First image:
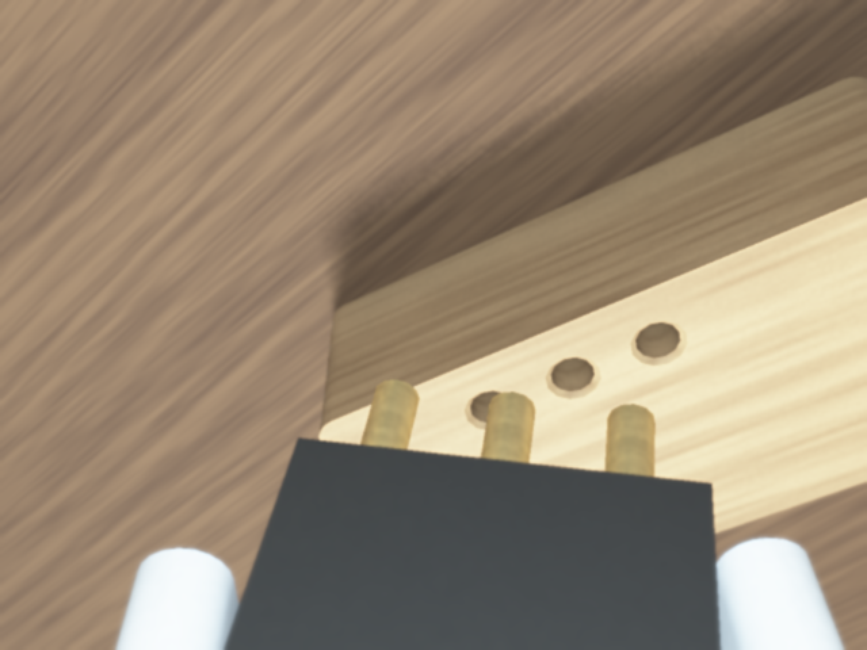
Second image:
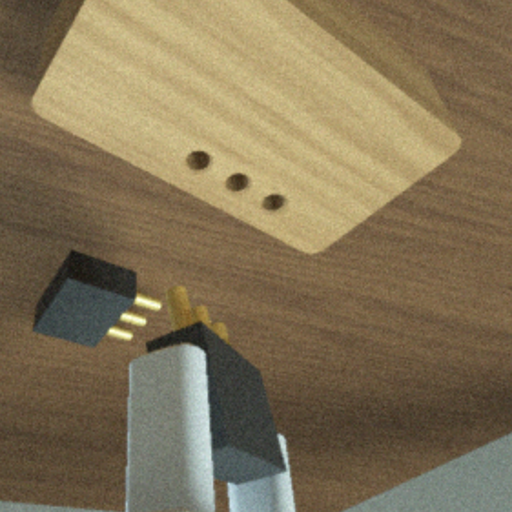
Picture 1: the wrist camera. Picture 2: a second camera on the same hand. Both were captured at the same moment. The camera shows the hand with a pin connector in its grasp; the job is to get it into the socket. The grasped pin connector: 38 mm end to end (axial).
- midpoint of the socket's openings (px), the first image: (573, 378)
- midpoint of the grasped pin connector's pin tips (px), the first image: (512, 408)
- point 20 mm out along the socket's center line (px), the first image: (594, 487)
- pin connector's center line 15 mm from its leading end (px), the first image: (495, 525)
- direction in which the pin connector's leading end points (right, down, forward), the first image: [0.16, -0.66, 0.73]
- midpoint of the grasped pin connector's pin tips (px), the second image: (197, 310)
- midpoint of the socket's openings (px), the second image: (237, 184)
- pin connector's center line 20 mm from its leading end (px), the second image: (215, 387)
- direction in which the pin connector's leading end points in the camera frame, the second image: [-0.16, -0.87, 0.47]
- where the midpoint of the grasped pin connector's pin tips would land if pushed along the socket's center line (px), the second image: (193, 234)
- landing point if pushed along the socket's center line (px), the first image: (497, 271)
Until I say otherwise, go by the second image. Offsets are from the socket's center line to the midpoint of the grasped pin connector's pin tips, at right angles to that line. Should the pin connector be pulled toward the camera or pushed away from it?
pulled
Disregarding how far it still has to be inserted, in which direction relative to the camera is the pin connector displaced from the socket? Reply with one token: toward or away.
away
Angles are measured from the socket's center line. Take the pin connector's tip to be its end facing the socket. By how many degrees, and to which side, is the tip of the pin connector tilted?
8° to the left
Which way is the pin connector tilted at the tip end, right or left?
Left
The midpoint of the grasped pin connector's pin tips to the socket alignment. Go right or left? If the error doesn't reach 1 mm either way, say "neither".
right
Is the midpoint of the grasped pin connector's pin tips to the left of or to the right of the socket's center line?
left
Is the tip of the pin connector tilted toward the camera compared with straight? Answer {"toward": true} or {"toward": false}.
{"toward": true}
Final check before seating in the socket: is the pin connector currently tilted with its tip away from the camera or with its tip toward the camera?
It is tilted with its tip 8° toward the camera.
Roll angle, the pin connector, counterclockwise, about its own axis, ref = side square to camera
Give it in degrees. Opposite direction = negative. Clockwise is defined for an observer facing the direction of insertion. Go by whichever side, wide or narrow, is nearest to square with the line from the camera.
19
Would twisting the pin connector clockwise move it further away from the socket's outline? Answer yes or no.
Yes
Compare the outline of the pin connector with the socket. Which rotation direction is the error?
Clockwise
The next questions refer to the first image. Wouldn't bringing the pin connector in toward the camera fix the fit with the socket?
No
